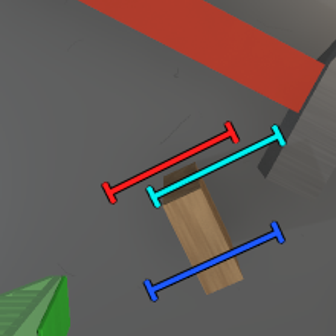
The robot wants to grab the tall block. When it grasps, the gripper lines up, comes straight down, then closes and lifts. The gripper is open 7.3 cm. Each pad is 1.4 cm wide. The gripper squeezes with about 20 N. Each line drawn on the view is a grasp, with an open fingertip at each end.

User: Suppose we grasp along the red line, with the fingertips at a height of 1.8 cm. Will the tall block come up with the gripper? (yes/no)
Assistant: yes
